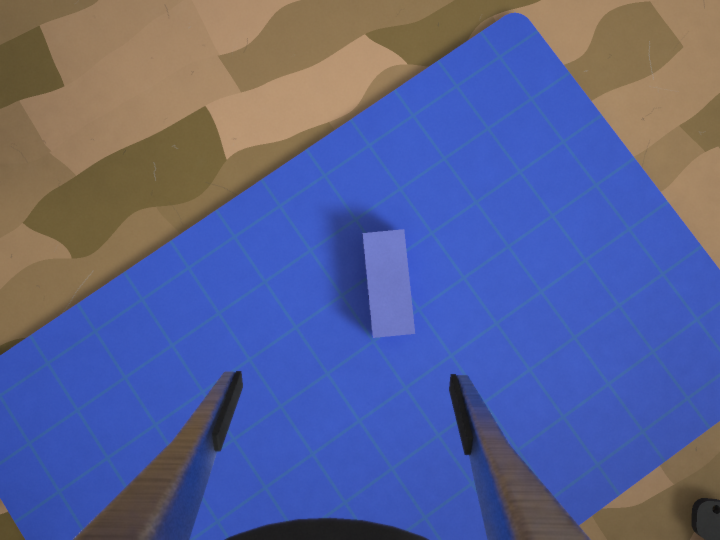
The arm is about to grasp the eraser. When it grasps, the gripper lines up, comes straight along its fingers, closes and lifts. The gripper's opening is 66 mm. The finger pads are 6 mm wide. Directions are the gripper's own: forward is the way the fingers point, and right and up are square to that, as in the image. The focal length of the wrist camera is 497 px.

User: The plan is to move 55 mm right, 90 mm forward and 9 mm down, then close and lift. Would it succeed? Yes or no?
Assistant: No

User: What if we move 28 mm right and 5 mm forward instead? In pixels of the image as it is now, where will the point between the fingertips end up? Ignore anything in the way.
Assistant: [430, 372]

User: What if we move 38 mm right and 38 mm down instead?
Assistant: [453, 469]

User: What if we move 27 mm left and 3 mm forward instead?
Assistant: [262, 373]

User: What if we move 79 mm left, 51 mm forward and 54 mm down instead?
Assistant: [177, 404]
